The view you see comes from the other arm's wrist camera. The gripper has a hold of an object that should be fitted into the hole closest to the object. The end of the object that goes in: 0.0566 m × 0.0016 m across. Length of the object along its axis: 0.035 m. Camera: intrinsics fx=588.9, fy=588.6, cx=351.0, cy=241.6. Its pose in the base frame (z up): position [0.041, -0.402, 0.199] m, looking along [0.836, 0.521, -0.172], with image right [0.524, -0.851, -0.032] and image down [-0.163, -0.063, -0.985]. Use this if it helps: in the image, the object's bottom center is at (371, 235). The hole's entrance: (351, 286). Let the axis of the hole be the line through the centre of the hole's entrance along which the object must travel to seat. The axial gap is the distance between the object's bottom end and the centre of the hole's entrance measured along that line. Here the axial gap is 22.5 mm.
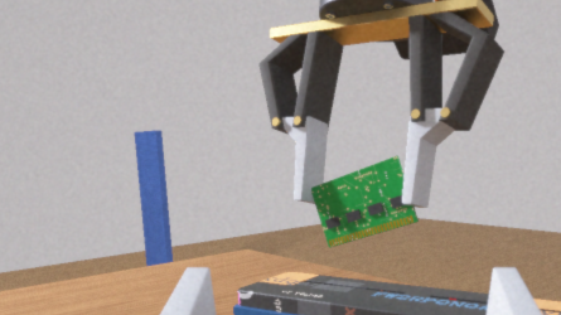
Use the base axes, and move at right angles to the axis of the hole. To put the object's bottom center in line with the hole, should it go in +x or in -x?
-x

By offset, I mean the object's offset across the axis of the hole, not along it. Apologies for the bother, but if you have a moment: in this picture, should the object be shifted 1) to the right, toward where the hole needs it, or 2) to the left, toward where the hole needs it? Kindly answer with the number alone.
2

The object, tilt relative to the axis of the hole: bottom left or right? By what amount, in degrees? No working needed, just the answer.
right, 16 deg

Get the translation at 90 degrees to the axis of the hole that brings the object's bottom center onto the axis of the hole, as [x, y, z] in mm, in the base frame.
[-21.8, 0.1, 0.0]

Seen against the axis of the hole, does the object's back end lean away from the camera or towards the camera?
away

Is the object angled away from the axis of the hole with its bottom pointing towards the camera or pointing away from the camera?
towards

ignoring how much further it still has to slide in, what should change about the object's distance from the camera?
make it closer

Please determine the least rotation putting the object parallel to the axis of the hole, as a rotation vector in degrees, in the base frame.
[17, 2, 0]

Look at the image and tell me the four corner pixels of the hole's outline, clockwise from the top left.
(301, 281), (305, 279), (405, 291), (402, 293)

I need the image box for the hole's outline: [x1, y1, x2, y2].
[301, 279, 405, 293]

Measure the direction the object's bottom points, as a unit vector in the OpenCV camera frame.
[0.30, 0.95, 0.03]

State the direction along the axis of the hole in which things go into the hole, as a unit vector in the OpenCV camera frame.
[0.03, 0.98, 0.17]

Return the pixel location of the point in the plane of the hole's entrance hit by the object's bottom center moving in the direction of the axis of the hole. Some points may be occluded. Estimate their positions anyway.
(372, 277)
